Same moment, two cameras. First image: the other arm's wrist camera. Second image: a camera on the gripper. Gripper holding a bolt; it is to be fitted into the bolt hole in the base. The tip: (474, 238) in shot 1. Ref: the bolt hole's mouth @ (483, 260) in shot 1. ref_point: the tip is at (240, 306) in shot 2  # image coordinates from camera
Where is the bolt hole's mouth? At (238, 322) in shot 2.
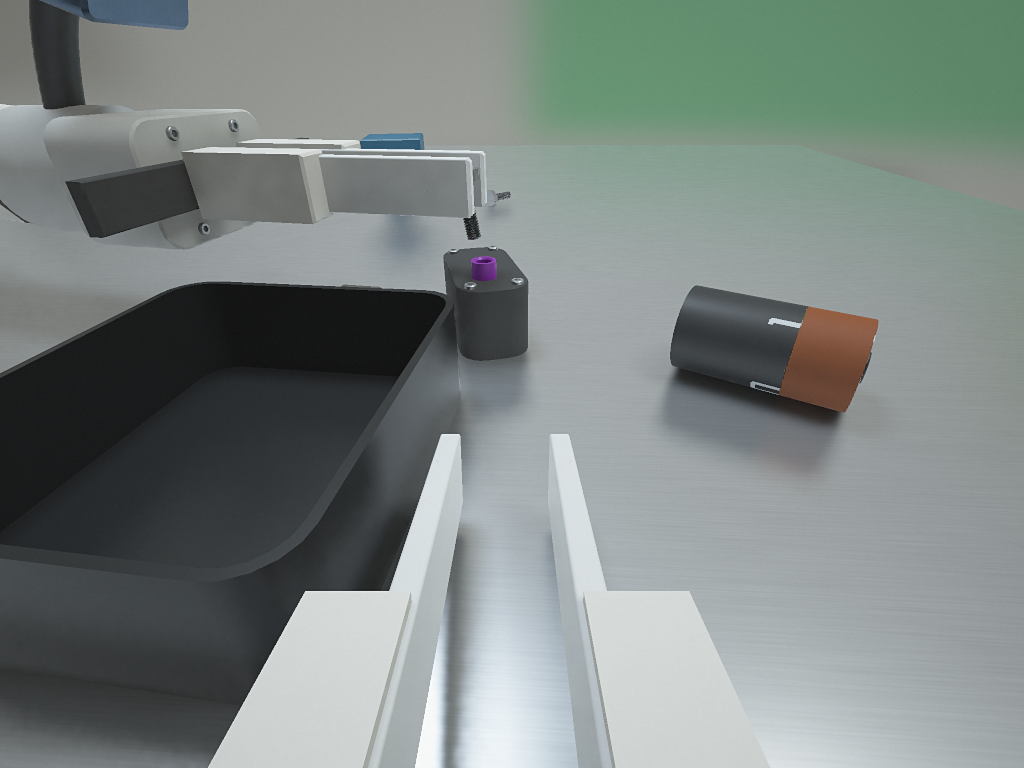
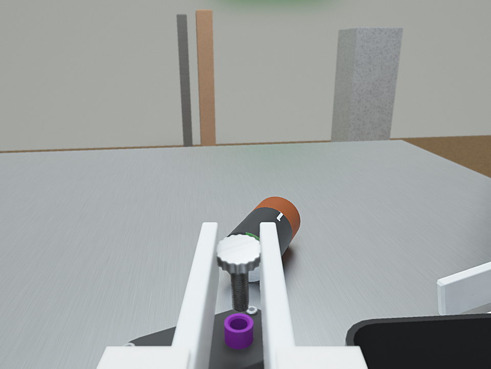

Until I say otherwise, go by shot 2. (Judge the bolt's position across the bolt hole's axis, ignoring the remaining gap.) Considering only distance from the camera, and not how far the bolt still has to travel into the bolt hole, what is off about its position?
It is too close to the camera

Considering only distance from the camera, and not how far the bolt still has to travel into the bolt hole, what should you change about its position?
Move it farther from the camera

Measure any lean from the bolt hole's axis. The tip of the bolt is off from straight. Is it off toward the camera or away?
away

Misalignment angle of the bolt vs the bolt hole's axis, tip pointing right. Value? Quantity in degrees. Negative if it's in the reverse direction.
1
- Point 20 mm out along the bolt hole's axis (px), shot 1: (481, 209)
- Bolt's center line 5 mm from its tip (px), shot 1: (471, 225)
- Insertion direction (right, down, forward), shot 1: [0.01, 0.85, 0.53]
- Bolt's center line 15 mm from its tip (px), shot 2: (239, 273)
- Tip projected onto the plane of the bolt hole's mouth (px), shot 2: (240, 328)
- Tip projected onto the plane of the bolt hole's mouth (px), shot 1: (475, 260)

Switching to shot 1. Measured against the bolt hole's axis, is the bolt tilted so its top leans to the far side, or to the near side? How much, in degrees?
4° to the far side
